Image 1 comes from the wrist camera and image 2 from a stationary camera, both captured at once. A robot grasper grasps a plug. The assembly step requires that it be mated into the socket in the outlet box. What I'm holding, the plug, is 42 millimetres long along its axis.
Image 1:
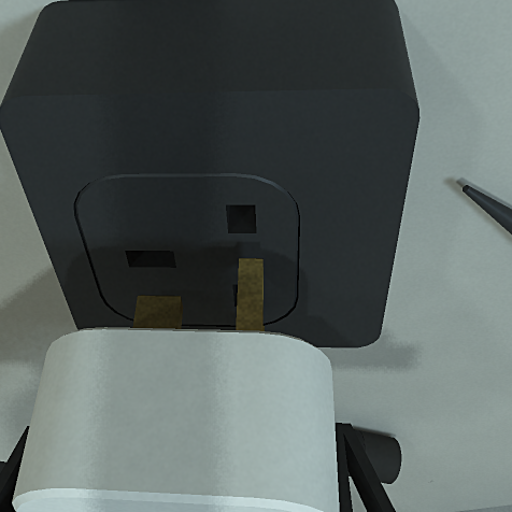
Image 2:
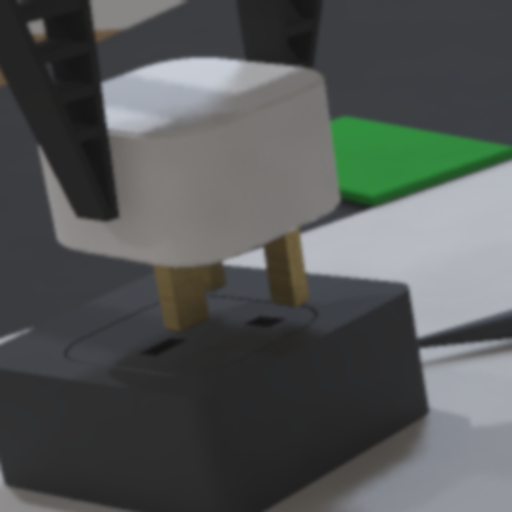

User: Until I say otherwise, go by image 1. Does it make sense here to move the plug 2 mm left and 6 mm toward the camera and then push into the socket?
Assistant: No. Tilt the plug's rear end 3.3° toward the camera, pivoting on its leading end. Then make that move, and push it straight in.

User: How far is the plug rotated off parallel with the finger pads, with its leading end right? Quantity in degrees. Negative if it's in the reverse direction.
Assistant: 2.9

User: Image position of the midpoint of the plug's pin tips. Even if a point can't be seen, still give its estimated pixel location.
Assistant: (201, 300)

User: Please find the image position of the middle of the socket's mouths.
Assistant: (191, 259)

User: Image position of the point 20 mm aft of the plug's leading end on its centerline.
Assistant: (192, 404)

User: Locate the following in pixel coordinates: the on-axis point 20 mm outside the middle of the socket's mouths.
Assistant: (181, 356)

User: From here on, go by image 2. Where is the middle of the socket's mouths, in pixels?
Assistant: (190, 333)

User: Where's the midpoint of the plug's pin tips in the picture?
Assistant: (215, 311)

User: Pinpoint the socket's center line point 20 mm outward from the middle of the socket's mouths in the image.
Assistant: (168, 232)

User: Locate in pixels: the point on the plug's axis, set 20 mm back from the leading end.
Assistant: (198, 210)

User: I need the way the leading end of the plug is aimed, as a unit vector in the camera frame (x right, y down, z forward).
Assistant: [0.10, 0.86, 0.51]

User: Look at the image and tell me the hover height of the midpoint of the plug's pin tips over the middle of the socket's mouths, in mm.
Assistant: 4 mm

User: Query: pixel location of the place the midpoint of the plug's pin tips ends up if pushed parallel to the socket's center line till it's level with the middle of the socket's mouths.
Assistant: (219, 333)

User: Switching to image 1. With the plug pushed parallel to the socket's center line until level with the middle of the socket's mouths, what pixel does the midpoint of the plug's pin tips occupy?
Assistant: (203, 280)

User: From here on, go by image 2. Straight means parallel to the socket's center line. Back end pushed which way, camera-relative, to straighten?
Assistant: Away from the camera.
